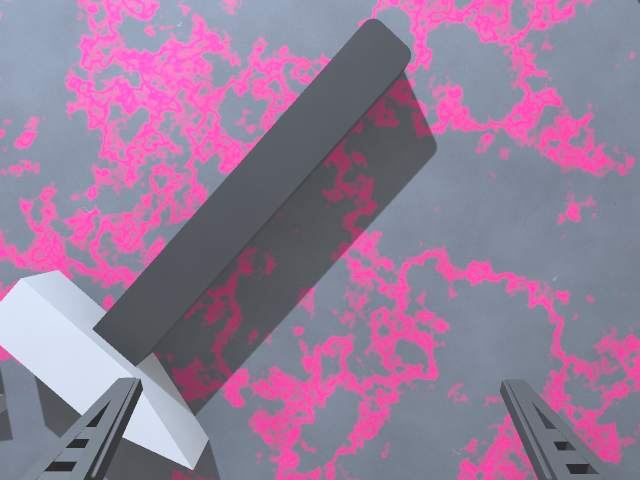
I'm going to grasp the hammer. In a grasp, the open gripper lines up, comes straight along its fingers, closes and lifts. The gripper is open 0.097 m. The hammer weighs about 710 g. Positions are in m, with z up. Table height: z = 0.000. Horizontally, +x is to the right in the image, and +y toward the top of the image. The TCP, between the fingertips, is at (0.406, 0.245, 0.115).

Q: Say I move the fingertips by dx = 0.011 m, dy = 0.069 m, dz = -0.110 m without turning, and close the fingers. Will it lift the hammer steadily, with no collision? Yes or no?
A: No
